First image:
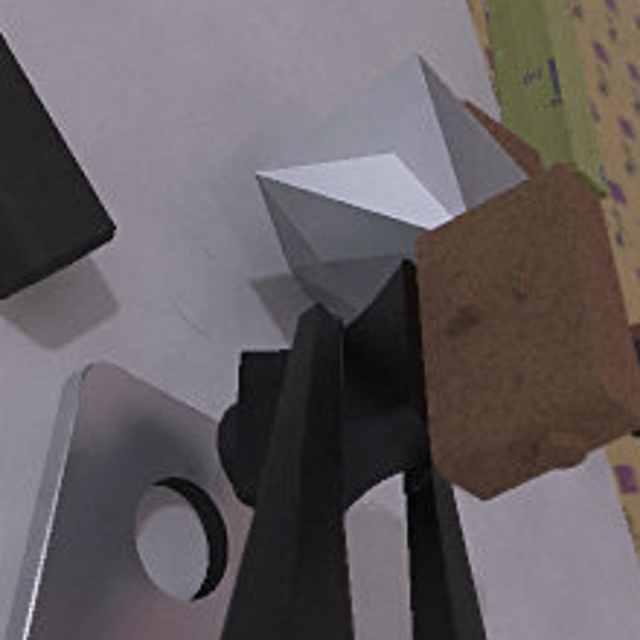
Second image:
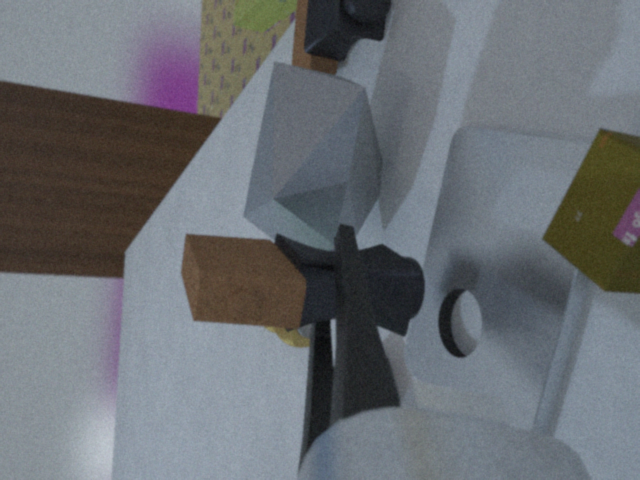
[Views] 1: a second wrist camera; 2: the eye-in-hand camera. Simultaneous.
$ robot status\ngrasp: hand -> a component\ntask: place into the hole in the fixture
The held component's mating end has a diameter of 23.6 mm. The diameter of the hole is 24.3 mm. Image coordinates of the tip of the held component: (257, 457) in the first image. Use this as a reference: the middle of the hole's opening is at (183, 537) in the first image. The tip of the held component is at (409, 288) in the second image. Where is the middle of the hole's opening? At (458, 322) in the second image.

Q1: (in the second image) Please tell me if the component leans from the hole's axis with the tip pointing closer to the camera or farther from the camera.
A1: closer
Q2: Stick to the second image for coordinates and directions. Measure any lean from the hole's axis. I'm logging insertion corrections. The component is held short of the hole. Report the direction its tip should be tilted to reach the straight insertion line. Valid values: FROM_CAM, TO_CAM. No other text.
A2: FROM_CAM
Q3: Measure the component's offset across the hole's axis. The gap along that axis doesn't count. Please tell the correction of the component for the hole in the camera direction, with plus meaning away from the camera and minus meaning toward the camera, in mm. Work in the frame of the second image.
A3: -13.8 mm
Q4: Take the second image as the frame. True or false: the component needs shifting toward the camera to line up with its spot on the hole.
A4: True
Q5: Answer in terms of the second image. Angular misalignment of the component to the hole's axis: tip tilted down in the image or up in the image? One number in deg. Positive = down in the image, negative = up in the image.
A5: 1.2
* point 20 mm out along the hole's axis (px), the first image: (256, 512)
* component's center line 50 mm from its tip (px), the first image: (456, 358)
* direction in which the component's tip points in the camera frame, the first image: [-0.75, 0.42, 0.51]
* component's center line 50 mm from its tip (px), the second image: (278, 279)
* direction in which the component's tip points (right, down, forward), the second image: [0.94, 0.09, 0.33]
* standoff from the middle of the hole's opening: 11.7 mm
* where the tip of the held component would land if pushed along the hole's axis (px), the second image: (436, 290)
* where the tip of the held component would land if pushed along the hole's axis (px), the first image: (216, 472)
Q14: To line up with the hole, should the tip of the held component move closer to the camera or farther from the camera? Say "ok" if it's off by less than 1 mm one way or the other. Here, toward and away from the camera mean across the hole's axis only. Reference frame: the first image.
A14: closer
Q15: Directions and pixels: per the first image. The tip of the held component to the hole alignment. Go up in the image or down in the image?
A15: down
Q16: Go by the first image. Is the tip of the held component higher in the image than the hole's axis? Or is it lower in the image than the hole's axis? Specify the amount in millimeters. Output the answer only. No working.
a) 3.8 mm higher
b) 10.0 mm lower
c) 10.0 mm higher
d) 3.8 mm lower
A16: c
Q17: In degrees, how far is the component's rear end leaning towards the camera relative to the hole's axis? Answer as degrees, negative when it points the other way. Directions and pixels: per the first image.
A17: -2.5
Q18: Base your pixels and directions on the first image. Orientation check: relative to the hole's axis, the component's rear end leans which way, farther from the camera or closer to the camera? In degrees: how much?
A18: farther, 2.5 degrees
